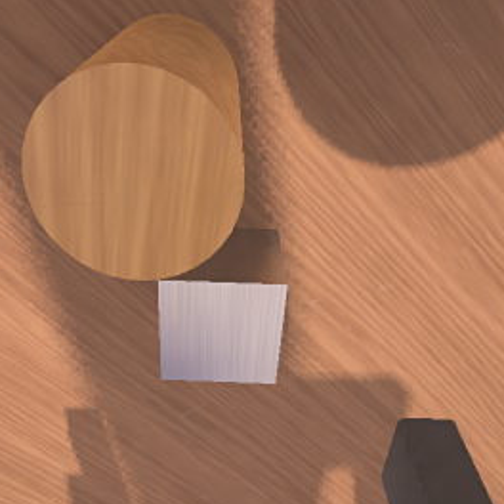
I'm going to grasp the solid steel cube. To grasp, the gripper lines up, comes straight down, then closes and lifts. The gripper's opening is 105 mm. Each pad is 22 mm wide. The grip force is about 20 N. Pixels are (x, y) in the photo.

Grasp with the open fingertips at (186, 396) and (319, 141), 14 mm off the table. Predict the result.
It's held firmly, and lifts cleanly.
